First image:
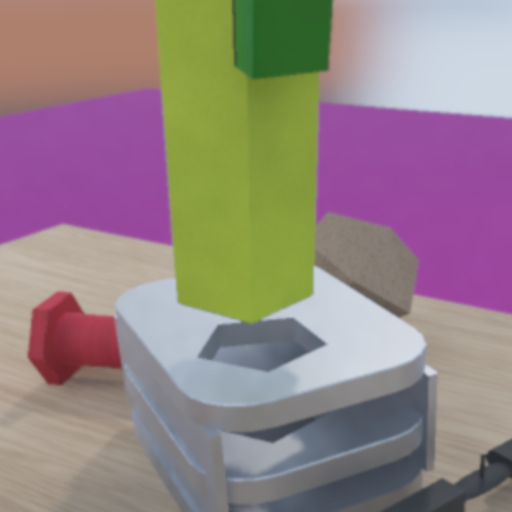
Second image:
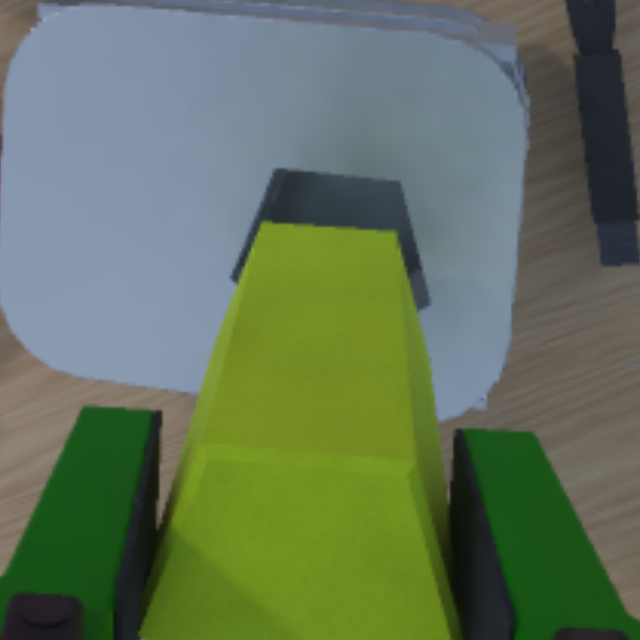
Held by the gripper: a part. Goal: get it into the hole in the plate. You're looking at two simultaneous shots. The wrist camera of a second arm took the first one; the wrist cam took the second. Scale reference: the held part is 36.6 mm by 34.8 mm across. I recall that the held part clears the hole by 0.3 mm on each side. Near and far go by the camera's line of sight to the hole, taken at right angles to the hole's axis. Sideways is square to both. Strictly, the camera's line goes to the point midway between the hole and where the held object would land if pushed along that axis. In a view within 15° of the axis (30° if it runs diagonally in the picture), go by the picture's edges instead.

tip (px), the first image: (244, 292)
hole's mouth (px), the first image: (261, 342)
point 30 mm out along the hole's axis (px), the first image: (253, 242)
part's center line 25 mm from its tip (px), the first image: (242, 206)
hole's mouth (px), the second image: (331, 259)
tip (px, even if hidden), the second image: (323, 313)
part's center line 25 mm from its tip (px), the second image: (318, 368)
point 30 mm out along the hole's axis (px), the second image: (305, 313)
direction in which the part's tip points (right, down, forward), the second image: [0.09, -0.09, 0.99]
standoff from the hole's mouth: 17 mm
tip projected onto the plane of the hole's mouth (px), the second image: (337, 283)
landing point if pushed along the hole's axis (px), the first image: (248, 347)

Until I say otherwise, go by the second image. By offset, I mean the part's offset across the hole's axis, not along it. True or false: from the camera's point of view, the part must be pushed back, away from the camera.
False

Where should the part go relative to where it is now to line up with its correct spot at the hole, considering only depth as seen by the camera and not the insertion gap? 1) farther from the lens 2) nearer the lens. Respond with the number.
2
